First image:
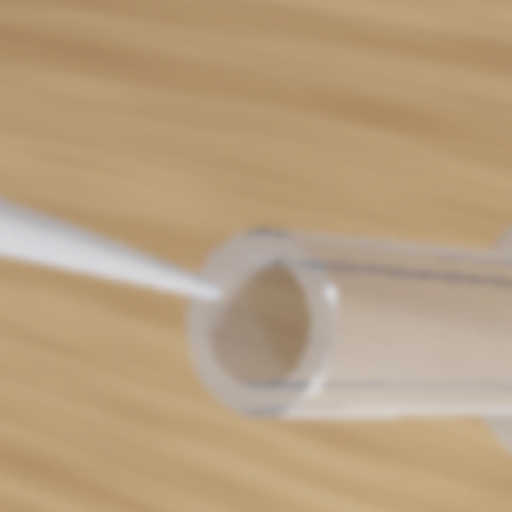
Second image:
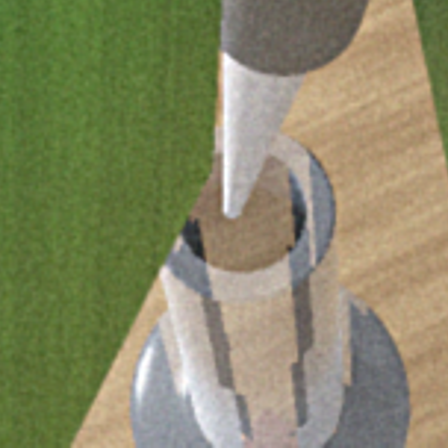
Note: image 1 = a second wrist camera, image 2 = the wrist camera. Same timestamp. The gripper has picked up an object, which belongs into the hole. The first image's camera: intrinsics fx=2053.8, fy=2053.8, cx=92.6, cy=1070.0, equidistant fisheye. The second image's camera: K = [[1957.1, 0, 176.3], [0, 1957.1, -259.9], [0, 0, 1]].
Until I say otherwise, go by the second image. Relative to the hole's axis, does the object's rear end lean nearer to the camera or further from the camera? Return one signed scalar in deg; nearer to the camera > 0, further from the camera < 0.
9
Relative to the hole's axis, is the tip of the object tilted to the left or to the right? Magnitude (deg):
Left, 5 degrees
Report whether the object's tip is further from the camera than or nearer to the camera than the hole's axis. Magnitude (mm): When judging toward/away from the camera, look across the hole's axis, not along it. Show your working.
The second image: tip at (232, 210), hole at (241, 209)
The first image: tip at (215, 290), hole at (257, 323)
Let g be the gap along the axis, d the offset away from the second image's camera, and s the offset to the right in the second image
s ≈ -0.8 mm
In the second image it looks 0.0 mm out along the axis: 0.37 g + 0.93 d + 0.01 s = 0.0
In the first image it looks 3.7 mm out along the axis: 0.62 g + 0.37 d + 0.69 s = 3.7
Solving: g = 9.0 mm, d = -3.6 mm
=> Nearer, 3.6 mm
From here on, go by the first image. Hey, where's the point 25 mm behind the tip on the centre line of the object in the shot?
(6, 228)
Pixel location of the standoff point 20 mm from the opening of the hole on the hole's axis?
(105, 319)
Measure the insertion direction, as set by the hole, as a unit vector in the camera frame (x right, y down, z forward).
[0.68, -0.25, 0.68]
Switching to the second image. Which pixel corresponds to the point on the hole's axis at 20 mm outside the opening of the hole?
(228, 118)
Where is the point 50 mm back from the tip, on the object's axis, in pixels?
(275, 19)
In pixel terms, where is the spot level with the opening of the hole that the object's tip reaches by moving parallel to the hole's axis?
(238, 247)
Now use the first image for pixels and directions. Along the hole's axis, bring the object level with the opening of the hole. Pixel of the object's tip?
(279, 293)
